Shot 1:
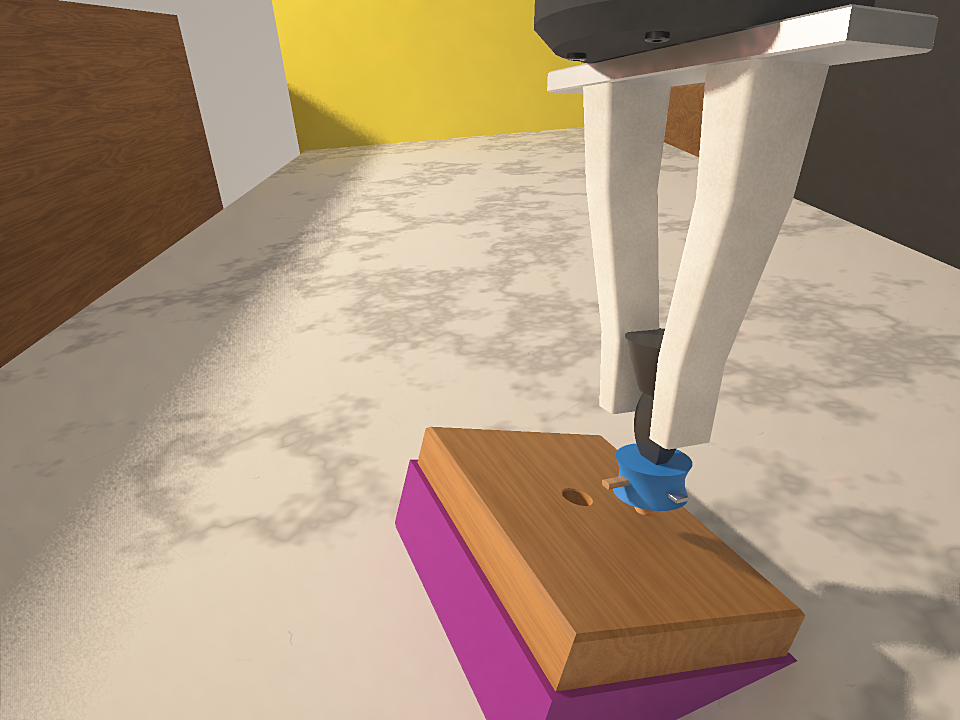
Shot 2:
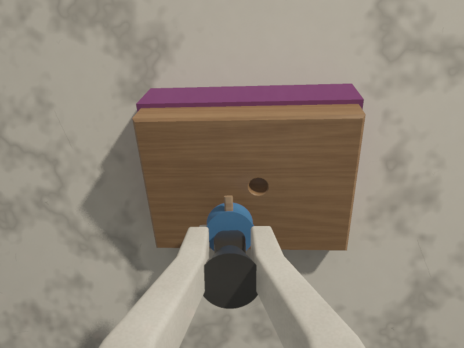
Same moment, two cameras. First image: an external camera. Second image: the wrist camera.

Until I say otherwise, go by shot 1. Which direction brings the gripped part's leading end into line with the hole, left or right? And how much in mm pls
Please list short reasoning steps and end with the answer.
Leading end at (648, 509), hole at (577, 496)
Gap along the axis ≈ 4.4 mm
Pushed straight in, it lands at (643, 522)
Its miss has a component of 71.2 px right
Scale that way ≈ 3.37 px/mm
Offset = 71.2 / 3.37 = 21.1 mm
So: Left, 21.1 mm
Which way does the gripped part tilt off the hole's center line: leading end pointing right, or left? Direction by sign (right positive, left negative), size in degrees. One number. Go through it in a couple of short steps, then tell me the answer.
Leading end at (648, 509)
20 mm back along its center line: (654, 449)
If it were straight, that would be at (669, 451)
The difference has a component of 15.2 px left
At about 3.57 px/mm, that's 15.2 / 3.57 = 4.3 mm
Its back end leans asin(4.3 / 20) = 12° that way, so its leading end points right
So: +12
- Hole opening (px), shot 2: (258, 186)
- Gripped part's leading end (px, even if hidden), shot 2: (229, 218)
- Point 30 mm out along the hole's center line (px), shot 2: (257, 225)
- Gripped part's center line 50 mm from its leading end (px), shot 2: (230, 276)
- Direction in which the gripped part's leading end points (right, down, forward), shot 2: [-0.01, -0.30, 0.95]
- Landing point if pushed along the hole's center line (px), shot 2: (230, 213)
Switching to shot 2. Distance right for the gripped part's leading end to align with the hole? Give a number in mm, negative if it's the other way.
+12.5
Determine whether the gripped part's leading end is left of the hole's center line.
Yes
